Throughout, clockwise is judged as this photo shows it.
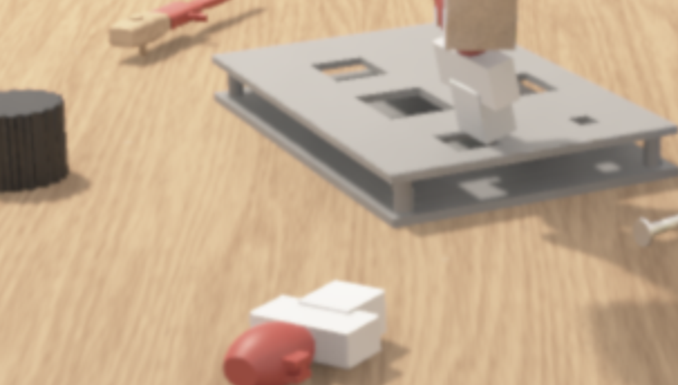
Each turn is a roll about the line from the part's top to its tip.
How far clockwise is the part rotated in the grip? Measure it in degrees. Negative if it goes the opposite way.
-26
